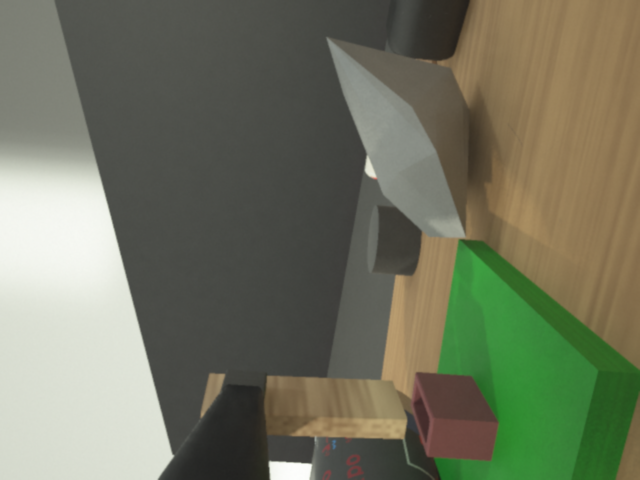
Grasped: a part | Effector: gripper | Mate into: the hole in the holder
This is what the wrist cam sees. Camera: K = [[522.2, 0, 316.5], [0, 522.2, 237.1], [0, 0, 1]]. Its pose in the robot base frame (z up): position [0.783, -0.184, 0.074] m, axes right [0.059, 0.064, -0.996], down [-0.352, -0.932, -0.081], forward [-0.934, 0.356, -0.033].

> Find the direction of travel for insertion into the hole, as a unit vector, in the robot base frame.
[0.00, 0.00, -1.00]
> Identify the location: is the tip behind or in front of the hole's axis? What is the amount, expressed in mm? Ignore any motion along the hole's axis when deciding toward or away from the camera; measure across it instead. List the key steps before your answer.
Tip at (397, 408), hole at (420, 411)
Gap along the axis ≈ 7.8 mm
Pushed straight in, it lands at (421, 409)
Its miss has a component of 1.0 px toward the viewer
Scale that way ≈ 0.76 px/mm
Offset = 1.0 / 0.76 = 1.3 mm
Answer: in front, 1.3 mm
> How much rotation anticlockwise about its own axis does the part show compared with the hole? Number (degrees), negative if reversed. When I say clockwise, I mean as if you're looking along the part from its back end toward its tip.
-2
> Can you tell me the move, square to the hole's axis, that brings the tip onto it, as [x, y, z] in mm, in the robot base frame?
[-1.4, -0.4, 0.0]
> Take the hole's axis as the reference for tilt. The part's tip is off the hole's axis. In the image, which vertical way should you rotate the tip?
Down
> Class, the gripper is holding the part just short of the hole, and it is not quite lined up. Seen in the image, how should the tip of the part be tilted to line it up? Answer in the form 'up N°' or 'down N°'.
down 2°
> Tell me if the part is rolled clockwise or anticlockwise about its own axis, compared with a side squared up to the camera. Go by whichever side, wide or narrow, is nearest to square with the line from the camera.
clockwise
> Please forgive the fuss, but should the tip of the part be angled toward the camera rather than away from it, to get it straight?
Yes
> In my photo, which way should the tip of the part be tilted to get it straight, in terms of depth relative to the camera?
Toward the camera
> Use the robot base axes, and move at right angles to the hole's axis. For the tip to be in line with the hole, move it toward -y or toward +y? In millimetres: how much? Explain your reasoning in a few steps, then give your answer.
Move toward the bottom of the picture ≈ 0.5 mm, along [-0.06, -1.00, 0.00]
Move away from the viewer ≈ 1.4 mm, along [-1.00, 0.06, 0.00]
y: 0.5 × -1.0 + 1.4 × 0.06 = -0.4 mm
Answer: -y, 0.4 mm
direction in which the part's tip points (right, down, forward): [0.99, 0.06, 0.10]
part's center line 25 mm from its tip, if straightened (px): (320, 402)
